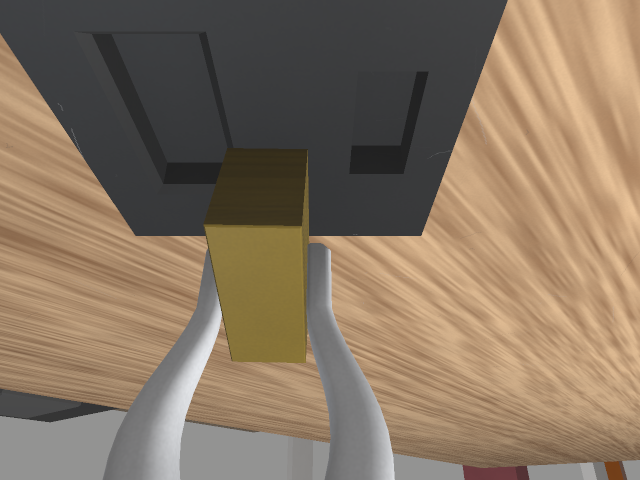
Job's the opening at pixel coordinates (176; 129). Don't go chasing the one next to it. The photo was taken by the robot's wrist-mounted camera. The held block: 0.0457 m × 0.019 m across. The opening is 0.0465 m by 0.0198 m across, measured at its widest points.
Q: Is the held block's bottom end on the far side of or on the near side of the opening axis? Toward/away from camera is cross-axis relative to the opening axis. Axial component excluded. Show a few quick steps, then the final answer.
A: Leading end at (273, 222), opening at (176, 129)
Gap along the axis ≈ 7.5 mm
Pushed straight in, it lands at (274, 199)
Its miss has a component of 54.8 px to the far side
Scale that way ≈ 2.45 px/mm
Offset = 54.8 / 2.45 = 22.4 mm
Final answer: far side
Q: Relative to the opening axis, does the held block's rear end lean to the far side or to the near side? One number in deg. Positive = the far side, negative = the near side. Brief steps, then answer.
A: If it were straight, the held block would be seen about 58° from end-on
It's seen about 40° from end-on
Its rear end leans 58 - 40 = 18° to the near side, so its leading end points to the far side
Final answer: -18
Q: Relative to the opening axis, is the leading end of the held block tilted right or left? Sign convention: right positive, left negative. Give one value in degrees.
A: 5
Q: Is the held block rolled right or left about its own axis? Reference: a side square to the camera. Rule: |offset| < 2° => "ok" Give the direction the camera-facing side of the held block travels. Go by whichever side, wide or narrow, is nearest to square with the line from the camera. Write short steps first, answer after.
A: Across its leading end, its midline runs from (238, 221) to (309, 222)
Square to the camera, that would run from (238, 217) to (308, 227)
So it's rolled about 10° left
Final answer: left
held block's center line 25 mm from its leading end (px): (263, 292)
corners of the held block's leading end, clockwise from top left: (227, 147), (307, 148), (309, 281), (246, 280)
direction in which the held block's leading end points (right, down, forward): [0.02, -0.67, 0.74]
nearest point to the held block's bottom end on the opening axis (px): (171, 155)
